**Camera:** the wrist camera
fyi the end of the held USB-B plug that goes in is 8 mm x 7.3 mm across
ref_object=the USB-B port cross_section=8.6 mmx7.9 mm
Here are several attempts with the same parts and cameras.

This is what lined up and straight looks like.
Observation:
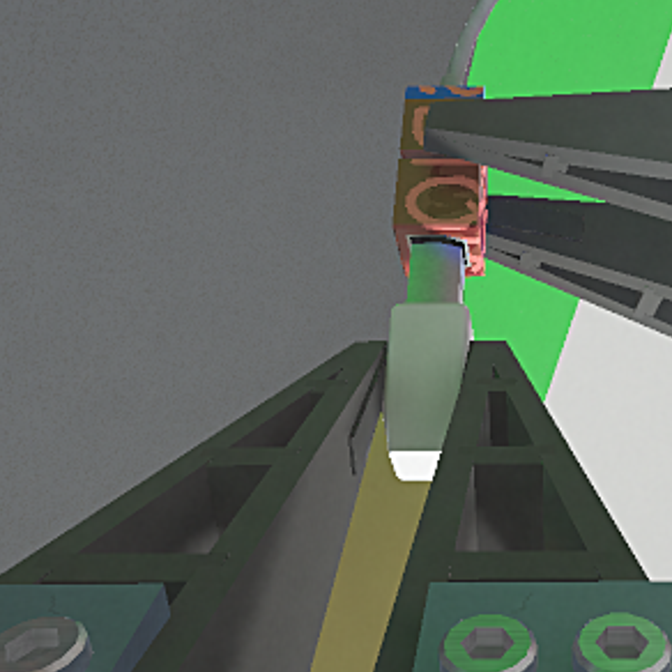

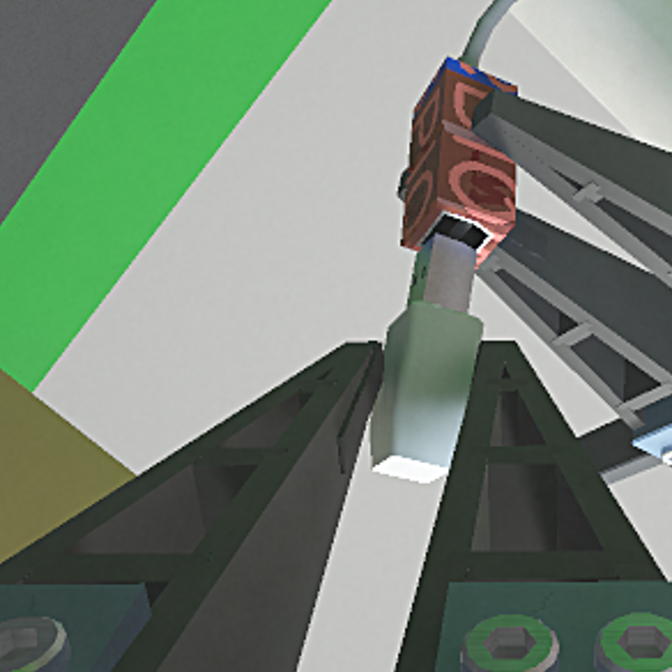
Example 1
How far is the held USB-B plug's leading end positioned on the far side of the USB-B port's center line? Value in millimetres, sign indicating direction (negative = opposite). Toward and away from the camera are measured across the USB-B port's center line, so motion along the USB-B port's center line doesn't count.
+2
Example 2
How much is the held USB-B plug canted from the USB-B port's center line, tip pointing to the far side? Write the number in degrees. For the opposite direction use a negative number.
-8
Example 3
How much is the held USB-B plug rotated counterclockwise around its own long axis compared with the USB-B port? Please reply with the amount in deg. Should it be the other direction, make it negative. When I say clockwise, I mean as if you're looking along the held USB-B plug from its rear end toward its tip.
+2
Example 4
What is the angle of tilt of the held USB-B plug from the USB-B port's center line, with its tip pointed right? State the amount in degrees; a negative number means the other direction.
+5
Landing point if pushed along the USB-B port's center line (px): (448,245)
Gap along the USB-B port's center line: 1 mm
